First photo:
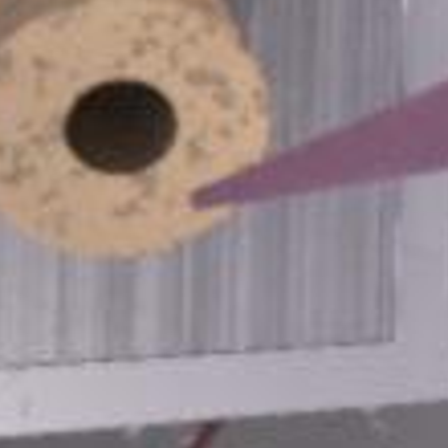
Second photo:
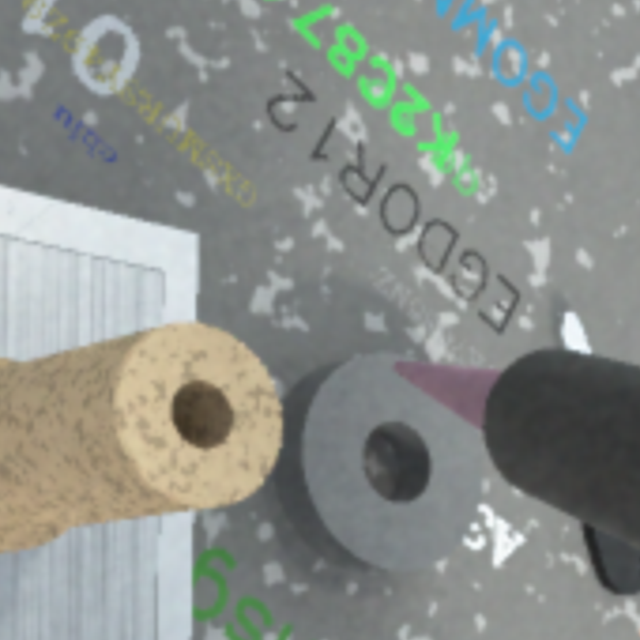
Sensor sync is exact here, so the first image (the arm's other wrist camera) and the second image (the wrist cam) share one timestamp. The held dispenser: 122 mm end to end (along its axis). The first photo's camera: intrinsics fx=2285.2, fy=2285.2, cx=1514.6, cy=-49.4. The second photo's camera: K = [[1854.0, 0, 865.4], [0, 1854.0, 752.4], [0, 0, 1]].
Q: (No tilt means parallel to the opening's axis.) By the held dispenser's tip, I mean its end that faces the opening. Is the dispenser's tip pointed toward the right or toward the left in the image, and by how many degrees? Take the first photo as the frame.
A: Toward the left, 21.4°

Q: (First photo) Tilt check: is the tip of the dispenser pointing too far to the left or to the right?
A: left

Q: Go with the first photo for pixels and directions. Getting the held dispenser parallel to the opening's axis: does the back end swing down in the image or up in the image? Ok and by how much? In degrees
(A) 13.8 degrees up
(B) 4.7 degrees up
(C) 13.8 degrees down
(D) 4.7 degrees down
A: C
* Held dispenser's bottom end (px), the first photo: [200, 199]
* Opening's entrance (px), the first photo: [121, 127]
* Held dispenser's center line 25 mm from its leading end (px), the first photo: [417, 135]
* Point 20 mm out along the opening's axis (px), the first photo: [138, 161]
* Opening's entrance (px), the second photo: [202, 414]
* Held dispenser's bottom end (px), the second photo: [401, 367]
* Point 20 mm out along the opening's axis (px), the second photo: [308, 393]
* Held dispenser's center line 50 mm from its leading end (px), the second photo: [574, 431]
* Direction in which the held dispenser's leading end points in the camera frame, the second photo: [-0.46, -0.27, 0.85]
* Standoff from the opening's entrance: 39 mm
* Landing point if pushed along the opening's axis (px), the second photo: [182, 411]
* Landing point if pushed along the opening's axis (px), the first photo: [157, 125]

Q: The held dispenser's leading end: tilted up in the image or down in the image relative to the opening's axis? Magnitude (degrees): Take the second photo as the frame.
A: Up, 7.7 degrees

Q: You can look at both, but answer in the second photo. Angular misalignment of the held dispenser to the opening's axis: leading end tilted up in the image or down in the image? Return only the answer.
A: Up
